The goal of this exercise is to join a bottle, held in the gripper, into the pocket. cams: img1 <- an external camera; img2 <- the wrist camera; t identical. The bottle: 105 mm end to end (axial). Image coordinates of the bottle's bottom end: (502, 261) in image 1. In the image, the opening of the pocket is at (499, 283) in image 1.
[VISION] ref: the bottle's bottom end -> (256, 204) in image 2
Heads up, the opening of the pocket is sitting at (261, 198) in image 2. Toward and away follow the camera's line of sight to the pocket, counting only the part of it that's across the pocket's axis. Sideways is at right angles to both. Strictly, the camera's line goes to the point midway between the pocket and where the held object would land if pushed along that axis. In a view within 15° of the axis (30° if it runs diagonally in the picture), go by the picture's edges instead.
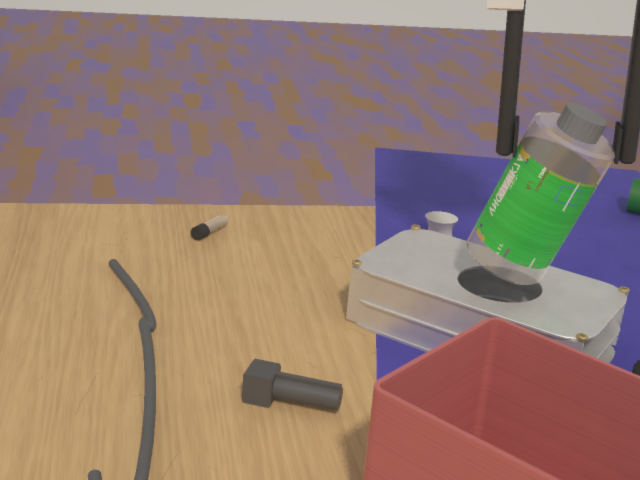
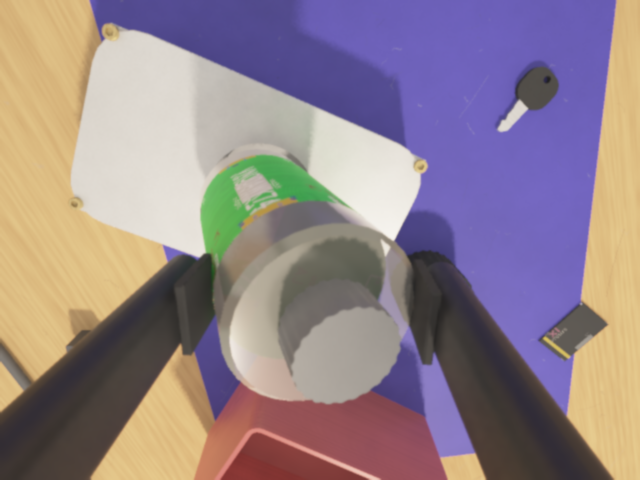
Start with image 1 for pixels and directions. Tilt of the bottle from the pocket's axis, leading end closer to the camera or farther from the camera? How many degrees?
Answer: farther, 3 deg

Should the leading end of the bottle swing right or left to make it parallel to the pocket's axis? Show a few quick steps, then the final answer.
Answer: Leading end at (502, 261)
50 mm back along its center line: (541, 194)
If it were straight, that would be at (515, 184)
The difference has a component of 26.9 px right
At about 1.73 px/mm, that's 26.9 / 1.73 = 15.5 mm
Its back end leans asin(15.5 / 50) = 18° that way, so its leading end points left
Answer: right
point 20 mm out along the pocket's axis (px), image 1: (504, 254)
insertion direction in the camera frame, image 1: [-0.08, 0.92, 0.39]
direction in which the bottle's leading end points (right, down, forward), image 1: [-0.36, 0.80, 0.48]
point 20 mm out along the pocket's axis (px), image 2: (256, 209)
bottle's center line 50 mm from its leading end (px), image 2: (284, 251)
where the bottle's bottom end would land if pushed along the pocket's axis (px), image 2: (260, 197)
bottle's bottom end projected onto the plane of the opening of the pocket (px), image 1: (499, 283)

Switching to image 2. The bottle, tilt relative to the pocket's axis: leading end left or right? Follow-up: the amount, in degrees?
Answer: left, 18 deg

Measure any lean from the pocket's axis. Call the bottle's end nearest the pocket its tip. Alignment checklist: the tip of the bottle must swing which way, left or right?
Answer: right
